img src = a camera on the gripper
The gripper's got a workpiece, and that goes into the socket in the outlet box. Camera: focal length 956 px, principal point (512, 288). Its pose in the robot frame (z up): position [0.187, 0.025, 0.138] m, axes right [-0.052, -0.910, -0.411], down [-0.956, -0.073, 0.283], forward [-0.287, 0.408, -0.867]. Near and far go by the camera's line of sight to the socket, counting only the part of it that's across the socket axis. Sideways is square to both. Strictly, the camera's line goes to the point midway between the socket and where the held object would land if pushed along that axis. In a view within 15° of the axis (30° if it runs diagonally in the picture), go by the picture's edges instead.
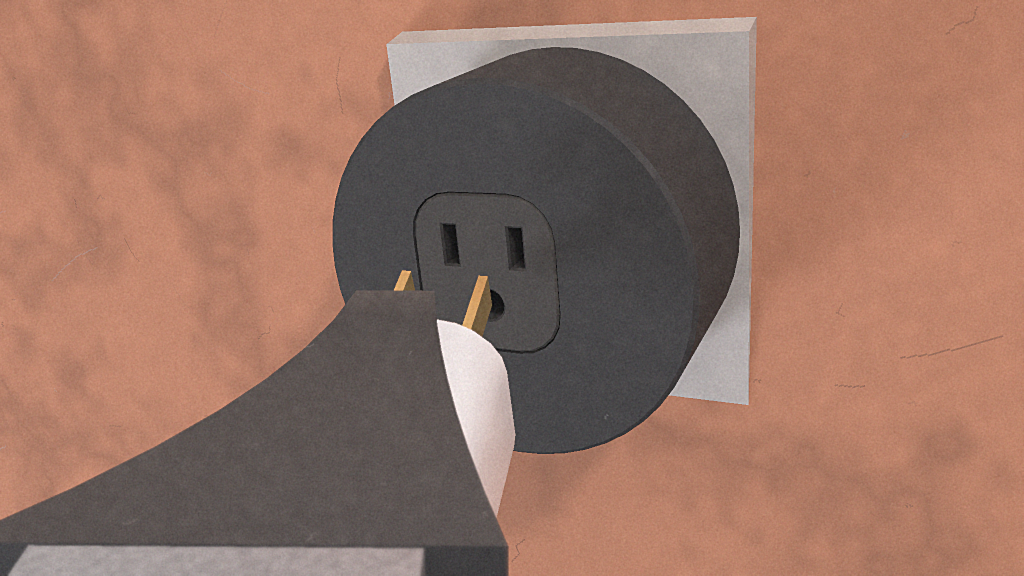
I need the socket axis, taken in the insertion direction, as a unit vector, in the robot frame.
[0.09, 0.00, -1.00]
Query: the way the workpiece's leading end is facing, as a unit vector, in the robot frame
[0.43, 0.16, -0.89]
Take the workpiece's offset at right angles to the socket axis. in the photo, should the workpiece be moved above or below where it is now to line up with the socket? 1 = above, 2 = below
1
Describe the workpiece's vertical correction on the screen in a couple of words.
Move it up
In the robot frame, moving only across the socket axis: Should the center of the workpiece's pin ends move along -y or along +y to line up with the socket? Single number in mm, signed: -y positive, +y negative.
+0.1
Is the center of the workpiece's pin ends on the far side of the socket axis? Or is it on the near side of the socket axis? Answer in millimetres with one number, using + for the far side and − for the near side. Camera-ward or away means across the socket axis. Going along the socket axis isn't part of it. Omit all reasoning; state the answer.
+0.9
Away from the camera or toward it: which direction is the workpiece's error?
Away from the camera.
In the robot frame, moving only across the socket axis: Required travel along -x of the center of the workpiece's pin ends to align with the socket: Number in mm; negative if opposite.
-1.3
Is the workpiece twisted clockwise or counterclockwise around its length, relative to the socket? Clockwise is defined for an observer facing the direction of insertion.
Clockwise
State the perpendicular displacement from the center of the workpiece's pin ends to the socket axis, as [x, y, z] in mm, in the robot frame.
[1.3, -0.1, 0.1]
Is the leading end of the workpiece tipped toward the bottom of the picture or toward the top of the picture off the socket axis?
Up
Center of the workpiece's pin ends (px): (451, 309)
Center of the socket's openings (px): (485, 274)
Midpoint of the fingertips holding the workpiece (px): (404, 426)
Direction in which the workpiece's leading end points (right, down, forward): [0.20, -0.67, 0.71]
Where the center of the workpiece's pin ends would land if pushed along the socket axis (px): (485, 280)
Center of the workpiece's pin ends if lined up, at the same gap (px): (451, 302)
